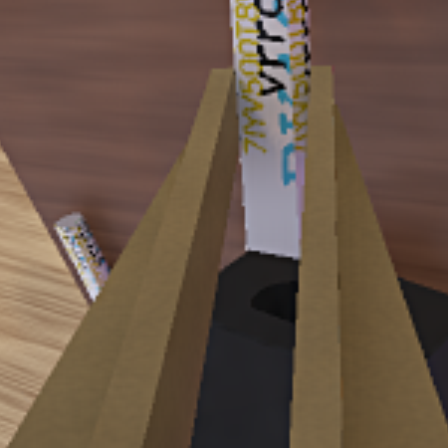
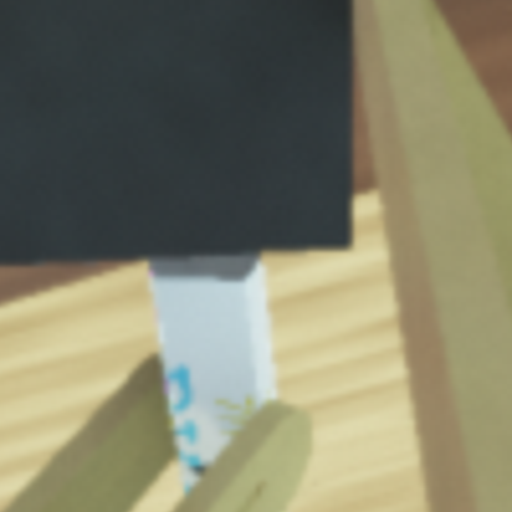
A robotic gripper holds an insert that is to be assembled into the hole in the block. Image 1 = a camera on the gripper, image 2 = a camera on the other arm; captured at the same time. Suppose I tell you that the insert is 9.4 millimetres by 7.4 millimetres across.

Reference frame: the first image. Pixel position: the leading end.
[283, 245]
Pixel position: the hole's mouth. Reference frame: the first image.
[289, 303]
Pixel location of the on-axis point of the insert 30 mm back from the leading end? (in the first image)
[271, 29]
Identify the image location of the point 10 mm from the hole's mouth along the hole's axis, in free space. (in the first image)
[287, 240]
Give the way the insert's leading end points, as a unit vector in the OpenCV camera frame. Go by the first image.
[-0.01, 0.93, 0.36]
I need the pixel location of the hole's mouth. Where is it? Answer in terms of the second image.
[180, 191]
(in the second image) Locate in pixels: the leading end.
[204, 256]
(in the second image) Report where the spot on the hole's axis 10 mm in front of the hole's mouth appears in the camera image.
[185, 284]
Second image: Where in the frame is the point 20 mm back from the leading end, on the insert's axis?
[225, 419]
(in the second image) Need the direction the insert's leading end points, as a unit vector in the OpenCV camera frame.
[-0.02, -0.82, -0.57]
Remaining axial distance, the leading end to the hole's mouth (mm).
8 mm
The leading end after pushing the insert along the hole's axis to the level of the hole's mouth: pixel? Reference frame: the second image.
[201, 180]
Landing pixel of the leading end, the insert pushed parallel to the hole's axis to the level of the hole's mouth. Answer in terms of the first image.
[285, 295]
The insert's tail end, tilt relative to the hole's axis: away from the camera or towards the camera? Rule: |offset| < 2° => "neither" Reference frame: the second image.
away
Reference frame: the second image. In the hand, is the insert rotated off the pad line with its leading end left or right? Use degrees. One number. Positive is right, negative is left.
0
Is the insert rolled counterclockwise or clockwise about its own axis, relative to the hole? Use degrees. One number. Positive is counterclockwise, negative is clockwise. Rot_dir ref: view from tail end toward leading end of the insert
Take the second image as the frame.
10
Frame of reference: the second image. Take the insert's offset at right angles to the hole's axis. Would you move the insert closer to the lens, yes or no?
Yes
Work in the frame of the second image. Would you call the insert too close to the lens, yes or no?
No
